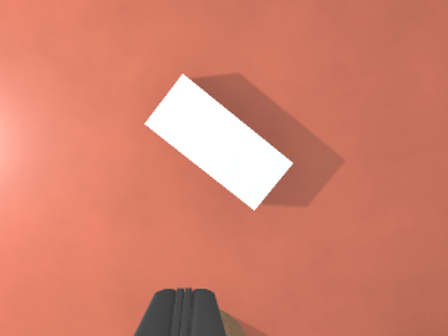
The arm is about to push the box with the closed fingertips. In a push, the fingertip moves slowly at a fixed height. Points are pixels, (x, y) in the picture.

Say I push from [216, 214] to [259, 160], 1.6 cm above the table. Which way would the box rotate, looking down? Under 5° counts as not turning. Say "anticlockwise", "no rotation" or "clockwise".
anticlockwise
